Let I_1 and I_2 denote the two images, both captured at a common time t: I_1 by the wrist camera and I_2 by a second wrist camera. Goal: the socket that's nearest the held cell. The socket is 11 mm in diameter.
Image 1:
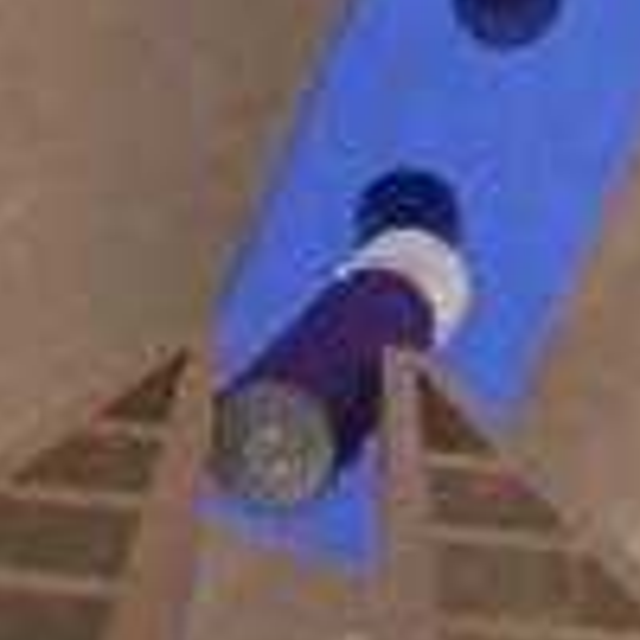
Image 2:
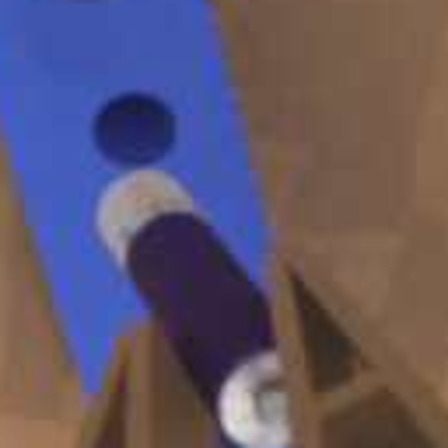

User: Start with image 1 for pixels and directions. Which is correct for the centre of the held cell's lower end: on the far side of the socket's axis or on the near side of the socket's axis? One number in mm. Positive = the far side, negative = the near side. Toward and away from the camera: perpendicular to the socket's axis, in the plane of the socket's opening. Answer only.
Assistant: 0.0
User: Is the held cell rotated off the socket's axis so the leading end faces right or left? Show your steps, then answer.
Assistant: Leading end at (411, 285)
30 mm back along its center line: (321, 387)
If it were straight, that would be at (417, 404)
The difference has a component of 95.5 px left
At about 12.93 px/mm, that's 95.5 / 12.93 = 7.4 mm
Its tail end leans asin(7.4 / 30) = 14° that way, so its leading end points right
Answer: right
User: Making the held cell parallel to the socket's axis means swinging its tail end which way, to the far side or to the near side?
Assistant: far side
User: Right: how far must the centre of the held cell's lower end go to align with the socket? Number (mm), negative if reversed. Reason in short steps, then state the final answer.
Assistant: Leading end at (411, 285), socket at (408, 221)
Gap along the axis ≈ 20.8 mm
Pushed straight in, it lands at (408, 221)
Its miss has a component of 0.1 px left
Scale that way ≈ 10.13 px/mm
Offset = 0.1 / 10.13 = 0.0 mm
Answer: 0.0
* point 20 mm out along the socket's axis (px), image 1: (411, 282)
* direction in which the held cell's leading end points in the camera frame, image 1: [0.32, -0.23, 0.92]
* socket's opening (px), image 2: (134, 130)
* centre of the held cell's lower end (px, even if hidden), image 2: (141, 211)
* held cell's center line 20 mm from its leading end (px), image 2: (192, 285)
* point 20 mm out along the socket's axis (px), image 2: (141, 208)
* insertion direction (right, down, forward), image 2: [0.03, -0.37, 0.93]
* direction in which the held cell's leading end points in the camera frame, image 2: [-0.19, -0.24, 0.95]
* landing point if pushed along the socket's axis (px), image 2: (134, 130)
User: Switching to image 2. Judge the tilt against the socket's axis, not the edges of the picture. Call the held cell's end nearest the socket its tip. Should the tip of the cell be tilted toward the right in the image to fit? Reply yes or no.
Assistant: yes
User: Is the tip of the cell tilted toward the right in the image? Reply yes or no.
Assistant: no
